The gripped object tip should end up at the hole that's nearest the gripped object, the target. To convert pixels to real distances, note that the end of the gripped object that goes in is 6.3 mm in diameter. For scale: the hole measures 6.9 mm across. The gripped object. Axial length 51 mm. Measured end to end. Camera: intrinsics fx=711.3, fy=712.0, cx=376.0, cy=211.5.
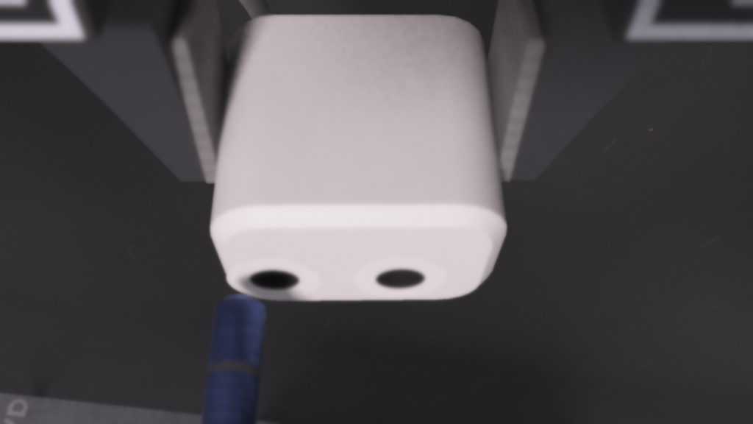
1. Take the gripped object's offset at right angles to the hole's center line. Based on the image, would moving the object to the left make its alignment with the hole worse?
Yes
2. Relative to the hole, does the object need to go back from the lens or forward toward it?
Back from the lens, 3 mm.
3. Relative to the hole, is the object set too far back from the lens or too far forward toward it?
Too far forward toward the lens, 3 mm.
